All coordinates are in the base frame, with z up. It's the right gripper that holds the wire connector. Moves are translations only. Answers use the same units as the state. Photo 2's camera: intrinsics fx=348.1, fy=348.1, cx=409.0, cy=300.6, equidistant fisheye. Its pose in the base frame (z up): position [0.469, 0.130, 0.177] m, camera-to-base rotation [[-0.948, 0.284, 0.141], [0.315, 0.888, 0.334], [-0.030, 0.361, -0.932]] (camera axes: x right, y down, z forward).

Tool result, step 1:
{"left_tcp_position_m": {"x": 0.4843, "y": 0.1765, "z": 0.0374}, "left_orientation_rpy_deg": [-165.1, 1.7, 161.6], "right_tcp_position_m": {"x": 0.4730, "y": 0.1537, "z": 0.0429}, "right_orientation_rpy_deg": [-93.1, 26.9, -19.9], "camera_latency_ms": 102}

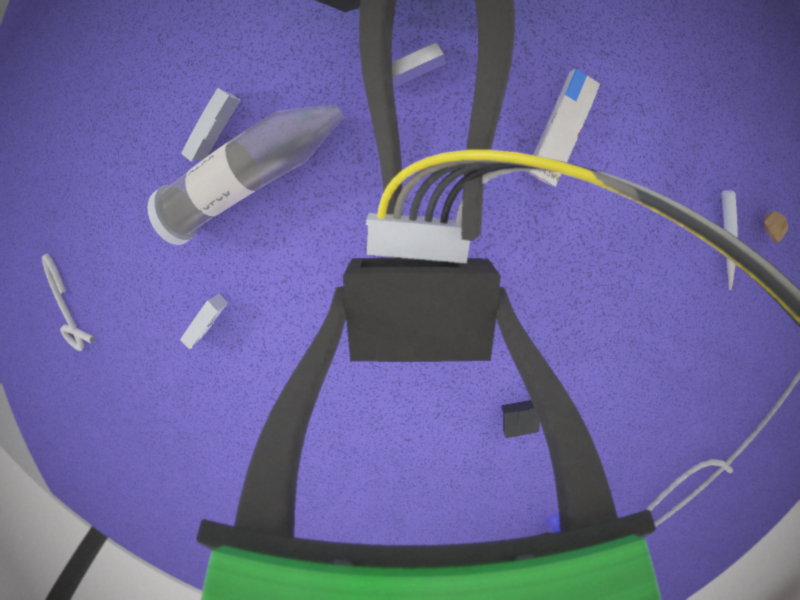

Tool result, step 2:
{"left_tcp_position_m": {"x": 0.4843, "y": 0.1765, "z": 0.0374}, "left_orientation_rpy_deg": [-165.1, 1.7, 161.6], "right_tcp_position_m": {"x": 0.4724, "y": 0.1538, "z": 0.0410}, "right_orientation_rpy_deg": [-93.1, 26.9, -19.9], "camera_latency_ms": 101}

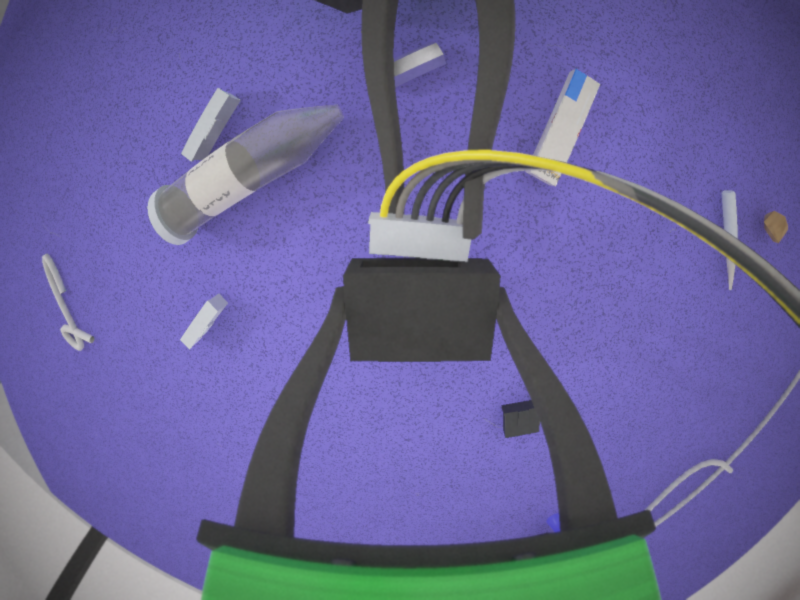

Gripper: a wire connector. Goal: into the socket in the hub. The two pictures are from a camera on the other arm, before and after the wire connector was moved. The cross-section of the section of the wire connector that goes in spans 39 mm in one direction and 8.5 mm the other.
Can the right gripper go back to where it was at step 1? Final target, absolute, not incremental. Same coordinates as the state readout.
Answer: {"x": 0.4730, "y": 0.1537, "z": 0.0429}
